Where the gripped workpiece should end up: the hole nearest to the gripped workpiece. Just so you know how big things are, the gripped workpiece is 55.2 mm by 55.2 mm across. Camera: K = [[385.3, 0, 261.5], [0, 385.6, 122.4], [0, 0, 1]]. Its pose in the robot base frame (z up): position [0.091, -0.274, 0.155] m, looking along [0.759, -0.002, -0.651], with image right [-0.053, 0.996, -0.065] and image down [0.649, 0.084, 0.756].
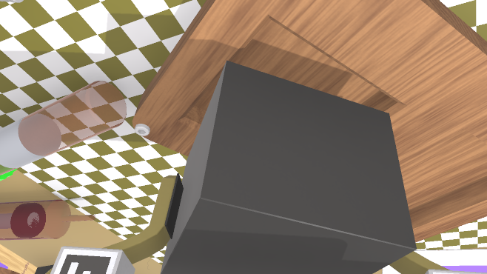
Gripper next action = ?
Twist the gripped workpiece 14.7° clockwise, as seen from its rear end. Shift the gripped workpiece 2.5 mm right and 3.2 mm toward the camera. Then push it straight in.
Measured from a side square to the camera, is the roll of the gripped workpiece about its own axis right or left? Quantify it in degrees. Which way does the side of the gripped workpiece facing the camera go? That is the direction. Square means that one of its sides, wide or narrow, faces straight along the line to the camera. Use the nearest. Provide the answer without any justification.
right, 20.6°
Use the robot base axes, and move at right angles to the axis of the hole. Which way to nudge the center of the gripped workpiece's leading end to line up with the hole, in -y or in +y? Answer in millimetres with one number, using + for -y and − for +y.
-2.3
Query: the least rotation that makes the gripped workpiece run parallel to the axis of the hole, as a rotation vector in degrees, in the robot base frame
[0, 0, 0]
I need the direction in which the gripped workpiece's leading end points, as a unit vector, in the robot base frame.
[0.00, 0.00, -1.00]
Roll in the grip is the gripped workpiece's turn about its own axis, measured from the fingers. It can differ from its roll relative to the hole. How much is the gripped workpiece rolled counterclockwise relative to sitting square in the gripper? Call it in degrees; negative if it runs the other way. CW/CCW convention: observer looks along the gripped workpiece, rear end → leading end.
-20.7
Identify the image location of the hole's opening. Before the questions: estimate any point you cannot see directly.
[286, 113]
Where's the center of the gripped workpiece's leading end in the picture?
[278, 138]
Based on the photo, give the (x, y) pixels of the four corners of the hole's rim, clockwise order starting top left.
[269, 22], [398, 106], [297, 173], [183, 120]
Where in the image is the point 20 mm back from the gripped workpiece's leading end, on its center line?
[275, 186]
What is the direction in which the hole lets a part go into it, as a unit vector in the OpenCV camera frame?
[0.07, -0.76, 0.65]
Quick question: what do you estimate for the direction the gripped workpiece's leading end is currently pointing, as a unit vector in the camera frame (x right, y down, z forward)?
[0.07, -0.76, 0.65]
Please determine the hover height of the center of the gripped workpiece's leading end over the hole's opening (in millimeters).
9.1 mm
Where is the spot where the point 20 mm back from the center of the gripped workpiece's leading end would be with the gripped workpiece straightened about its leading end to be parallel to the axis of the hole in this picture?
[275, 186]
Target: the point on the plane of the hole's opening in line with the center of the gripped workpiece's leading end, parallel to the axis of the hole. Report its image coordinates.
[279, 119]
